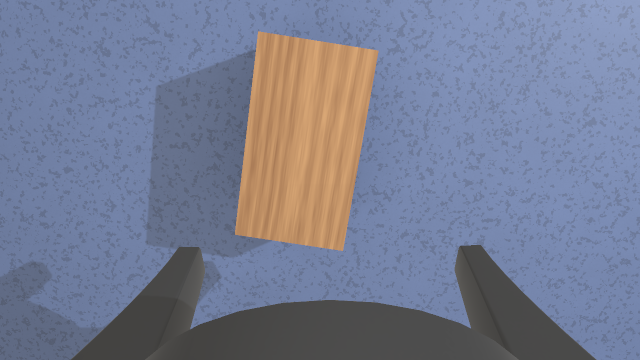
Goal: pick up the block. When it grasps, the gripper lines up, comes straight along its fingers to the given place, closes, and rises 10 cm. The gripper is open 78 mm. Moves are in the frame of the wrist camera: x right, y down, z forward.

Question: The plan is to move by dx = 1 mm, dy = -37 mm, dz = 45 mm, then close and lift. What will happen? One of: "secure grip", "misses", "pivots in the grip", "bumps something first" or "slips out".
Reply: secure grip

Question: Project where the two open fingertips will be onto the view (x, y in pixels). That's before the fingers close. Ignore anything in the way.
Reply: [233, 148] and [424, 146]
